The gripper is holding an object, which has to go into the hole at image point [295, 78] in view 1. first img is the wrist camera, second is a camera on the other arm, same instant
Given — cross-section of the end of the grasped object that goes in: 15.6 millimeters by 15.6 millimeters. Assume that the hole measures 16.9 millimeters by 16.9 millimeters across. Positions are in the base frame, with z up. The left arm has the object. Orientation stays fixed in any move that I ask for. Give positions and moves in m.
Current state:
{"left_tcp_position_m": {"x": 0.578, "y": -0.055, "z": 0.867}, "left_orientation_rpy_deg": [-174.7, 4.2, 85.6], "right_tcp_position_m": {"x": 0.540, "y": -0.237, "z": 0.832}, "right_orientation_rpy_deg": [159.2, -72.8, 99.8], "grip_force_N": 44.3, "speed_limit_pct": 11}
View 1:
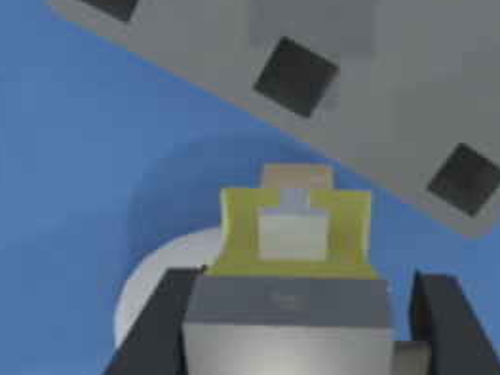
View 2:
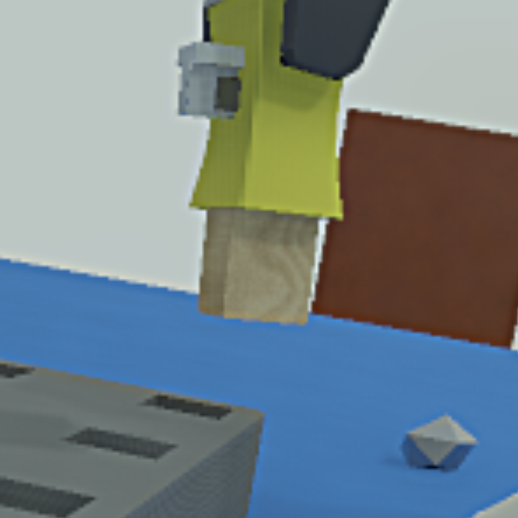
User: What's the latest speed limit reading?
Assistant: 11%
